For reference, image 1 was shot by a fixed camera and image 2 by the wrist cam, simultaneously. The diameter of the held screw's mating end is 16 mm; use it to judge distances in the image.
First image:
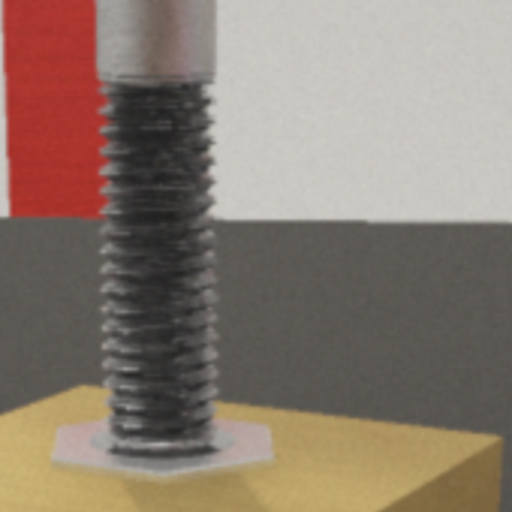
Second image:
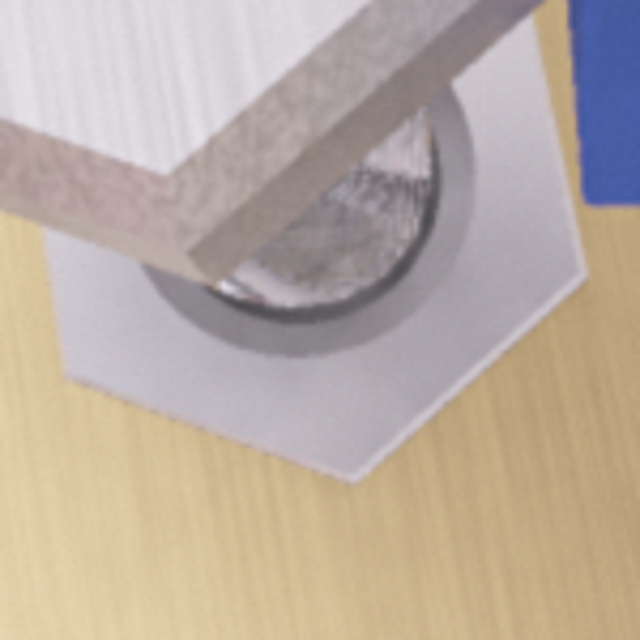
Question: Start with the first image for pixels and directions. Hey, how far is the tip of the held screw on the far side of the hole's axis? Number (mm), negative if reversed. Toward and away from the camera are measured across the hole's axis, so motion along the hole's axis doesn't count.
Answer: 0
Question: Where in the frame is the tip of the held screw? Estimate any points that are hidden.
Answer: (161, 438)
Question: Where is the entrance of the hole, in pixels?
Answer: (163, 440)
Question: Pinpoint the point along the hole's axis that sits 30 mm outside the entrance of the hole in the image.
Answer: (161, 219)
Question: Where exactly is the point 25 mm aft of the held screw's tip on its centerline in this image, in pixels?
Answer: (159, 256)
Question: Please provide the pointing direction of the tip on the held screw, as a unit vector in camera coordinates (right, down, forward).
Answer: [0.01, 0.92, 0.38]
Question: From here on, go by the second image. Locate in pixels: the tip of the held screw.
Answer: (294, 169)
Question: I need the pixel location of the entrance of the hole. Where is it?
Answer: (296, 174)
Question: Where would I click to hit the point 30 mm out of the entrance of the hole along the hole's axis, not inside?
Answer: (260, 92)
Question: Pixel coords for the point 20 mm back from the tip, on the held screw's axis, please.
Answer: (271, 117)
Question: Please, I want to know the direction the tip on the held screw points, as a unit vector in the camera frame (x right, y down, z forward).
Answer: [0.06, 0.29, 0.96]
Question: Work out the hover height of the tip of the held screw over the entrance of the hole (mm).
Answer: 0 mm
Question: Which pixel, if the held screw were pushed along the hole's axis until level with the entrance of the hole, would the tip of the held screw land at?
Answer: (295, 170)
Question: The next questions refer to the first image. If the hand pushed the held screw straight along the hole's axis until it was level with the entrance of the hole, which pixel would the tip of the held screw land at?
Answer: (161, 440)
